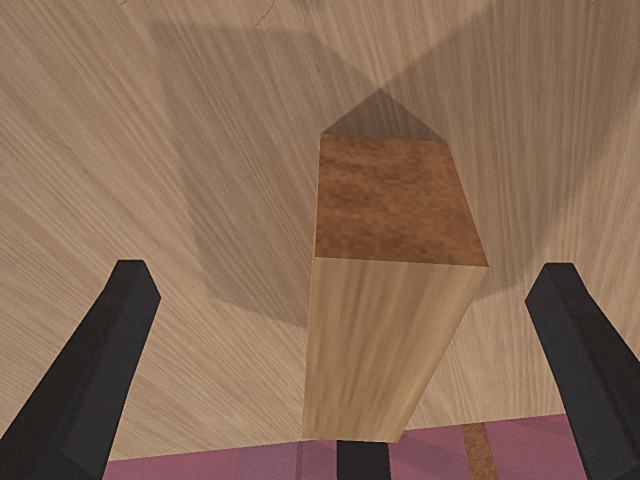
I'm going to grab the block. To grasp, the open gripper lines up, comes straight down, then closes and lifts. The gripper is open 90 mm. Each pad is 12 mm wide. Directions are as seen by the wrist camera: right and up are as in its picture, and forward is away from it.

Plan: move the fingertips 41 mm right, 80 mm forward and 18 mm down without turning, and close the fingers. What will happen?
A finger hits the block on the way in.

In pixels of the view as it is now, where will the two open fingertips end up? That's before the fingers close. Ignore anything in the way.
(322, 303) and (534, 305)
